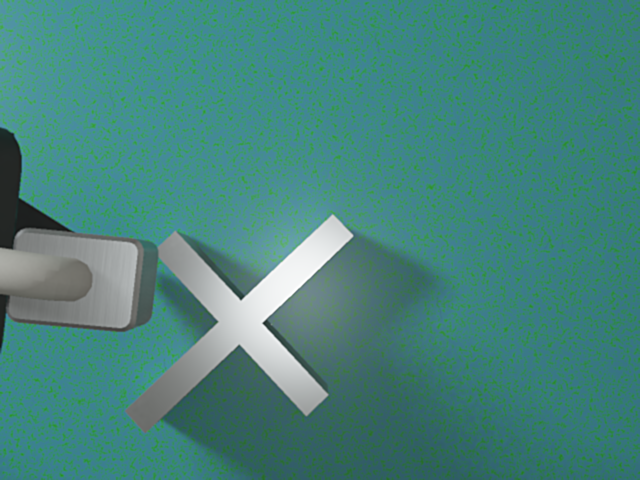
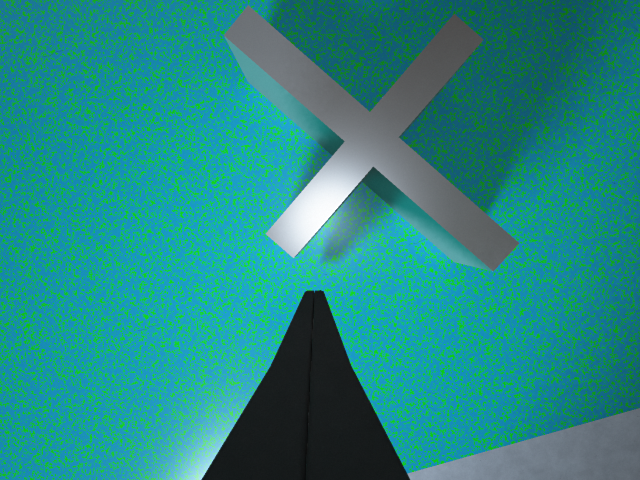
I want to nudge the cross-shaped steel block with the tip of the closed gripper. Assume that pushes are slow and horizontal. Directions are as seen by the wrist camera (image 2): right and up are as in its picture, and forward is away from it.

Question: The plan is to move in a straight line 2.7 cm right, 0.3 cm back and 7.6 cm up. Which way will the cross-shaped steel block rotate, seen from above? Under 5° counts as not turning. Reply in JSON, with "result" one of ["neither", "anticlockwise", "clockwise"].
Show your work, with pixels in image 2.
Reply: The push goes from (314, 293) to (368, 141).
In image 2, it goes mostly up.
The center of mass is at (365, 151).
The push's line passes through the center of mass.
Pushing up, through the center of mass, slides it with almost no turn.
Answer: {"result": "neither"}
